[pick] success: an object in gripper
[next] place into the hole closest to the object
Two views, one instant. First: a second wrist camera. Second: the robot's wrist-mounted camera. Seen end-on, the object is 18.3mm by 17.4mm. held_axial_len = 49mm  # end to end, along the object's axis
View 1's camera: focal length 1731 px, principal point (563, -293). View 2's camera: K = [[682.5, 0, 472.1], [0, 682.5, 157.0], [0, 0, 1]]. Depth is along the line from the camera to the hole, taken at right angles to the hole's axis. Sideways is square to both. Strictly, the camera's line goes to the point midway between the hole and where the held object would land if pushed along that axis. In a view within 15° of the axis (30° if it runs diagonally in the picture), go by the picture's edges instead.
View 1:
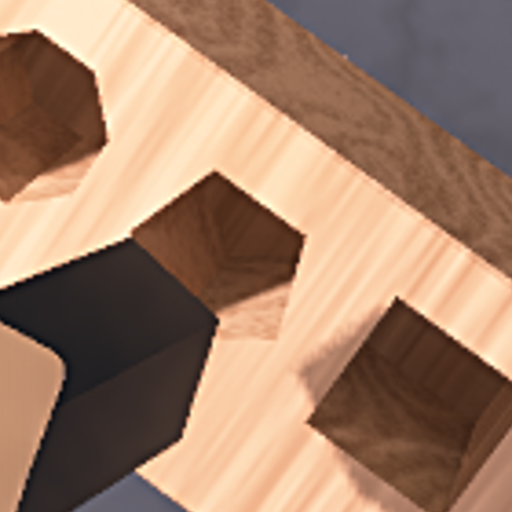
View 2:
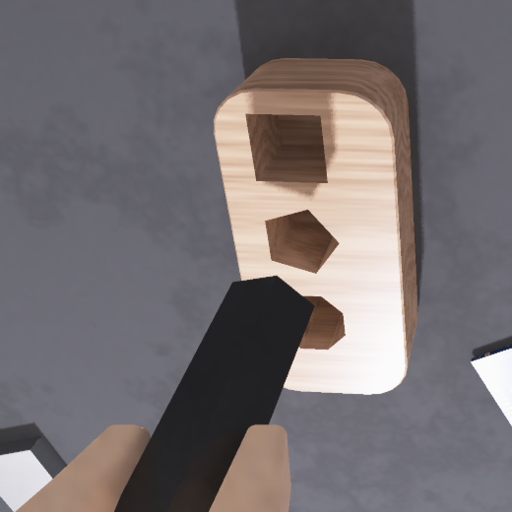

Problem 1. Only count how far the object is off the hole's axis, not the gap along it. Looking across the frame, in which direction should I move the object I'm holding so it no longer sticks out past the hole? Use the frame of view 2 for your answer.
To the left.

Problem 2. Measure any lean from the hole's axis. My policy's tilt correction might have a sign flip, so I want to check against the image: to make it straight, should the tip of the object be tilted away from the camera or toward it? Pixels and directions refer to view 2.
The tip should be tilted away from the camera.

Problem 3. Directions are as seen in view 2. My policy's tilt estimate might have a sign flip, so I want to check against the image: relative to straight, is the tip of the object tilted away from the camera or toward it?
The tip is tilted toward the camera.

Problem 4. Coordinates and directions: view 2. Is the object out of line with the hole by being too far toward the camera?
No

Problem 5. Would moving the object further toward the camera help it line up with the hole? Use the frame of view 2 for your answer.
Yes

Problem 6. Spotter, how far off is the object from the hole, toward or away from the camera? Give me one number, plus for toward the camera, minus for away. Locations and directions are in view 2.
-2 mm
